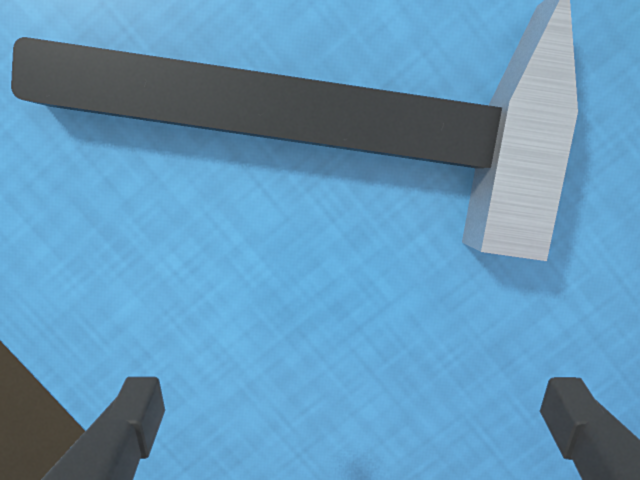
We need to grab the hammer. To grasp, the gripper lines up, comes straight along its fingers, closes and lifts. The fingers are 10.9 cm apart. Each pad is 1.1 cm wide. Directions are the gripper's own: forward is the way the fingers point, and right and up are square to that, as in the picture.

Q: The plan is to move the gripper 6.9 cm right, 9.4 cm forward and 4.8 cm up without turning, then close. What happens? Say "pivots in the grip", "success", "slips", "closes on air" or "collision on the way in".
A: success

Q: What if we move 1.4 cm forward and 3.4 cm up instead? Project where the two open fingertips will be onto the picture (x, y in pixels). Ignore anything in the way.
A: (159, 268) and (549, 269)
